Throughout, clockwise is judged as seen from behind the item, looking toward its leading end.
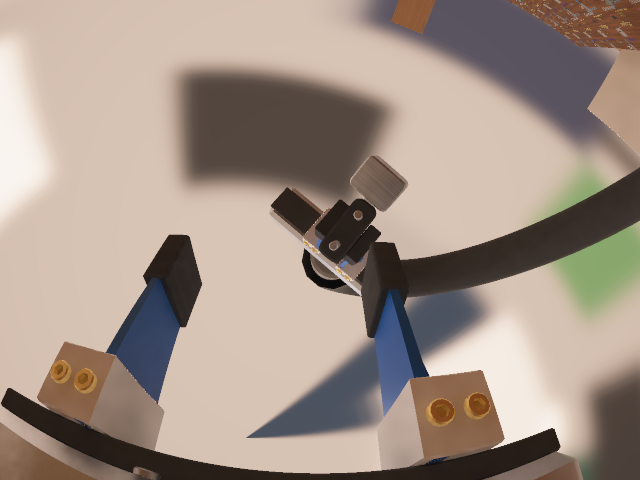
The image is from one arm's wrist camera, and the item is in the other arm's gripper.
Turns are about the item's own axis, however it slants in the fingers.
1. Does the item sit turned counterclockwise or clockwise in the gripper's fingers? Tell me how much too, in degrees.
Clockwise, 1°
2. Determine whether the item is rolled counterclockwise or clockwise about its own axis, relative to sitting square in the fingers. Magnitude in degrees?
Clockwise, 1°
